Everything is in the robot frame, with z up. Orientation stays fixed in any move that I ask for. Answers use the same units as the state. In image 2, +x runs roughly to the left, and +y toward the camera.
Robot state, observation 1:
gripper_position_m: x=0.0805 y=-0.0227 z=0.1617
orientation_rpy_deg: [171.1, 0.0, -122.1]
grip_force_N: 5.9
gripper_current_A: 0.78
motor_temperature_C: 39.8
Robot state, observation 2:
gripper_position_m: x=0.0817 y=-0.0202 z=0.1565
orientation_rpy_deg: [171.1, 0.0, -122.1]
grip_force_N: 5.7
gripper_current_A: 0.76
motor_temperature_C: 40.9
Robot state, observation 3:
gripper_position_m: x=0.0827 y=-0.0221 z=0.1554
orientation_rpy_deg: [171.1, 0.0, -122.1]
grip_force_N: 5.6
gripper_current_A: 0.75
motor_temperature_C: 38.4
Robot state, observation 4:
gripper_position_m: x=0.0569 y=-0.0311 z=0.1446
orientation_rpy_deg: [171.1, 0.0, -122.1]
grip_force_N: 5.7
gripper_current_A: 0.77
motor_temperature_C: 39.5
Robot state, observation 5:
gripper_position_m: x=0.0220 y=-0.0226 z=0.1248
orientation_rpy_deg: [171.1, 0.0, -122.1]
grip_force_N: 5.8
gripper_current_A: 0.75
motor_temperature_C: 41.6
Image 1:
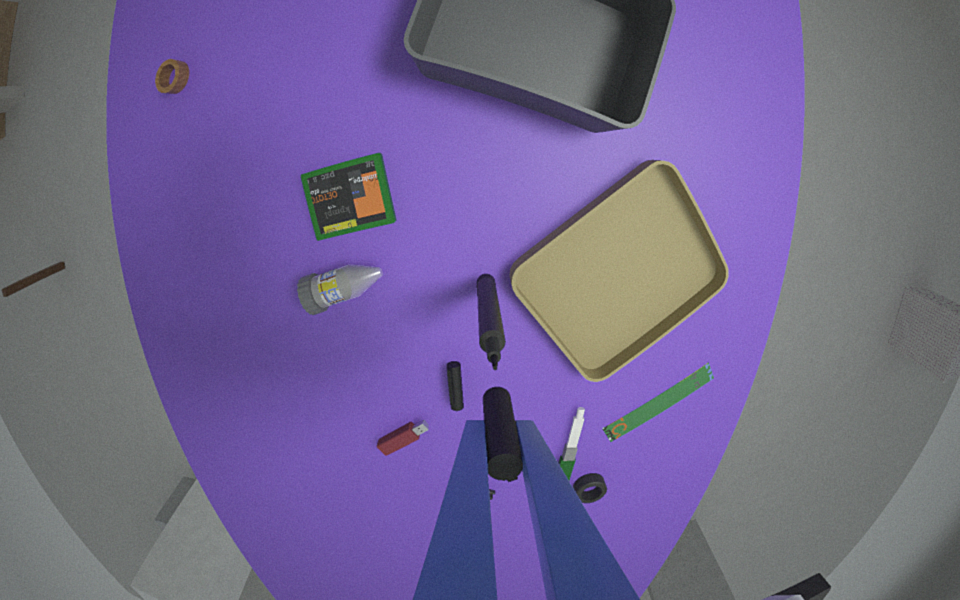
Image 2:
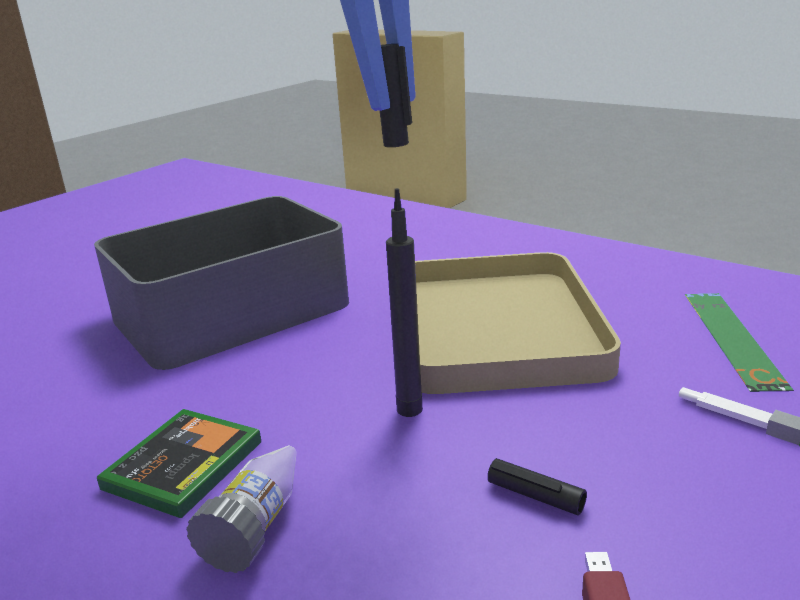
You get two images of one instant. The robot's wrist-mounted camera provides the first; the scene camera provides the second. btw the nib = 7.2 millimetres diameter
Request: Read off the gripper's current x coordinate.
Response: 0.0220
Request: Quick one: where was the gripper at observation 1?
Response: x=0.0805 y=-0.0227 z=0.1617
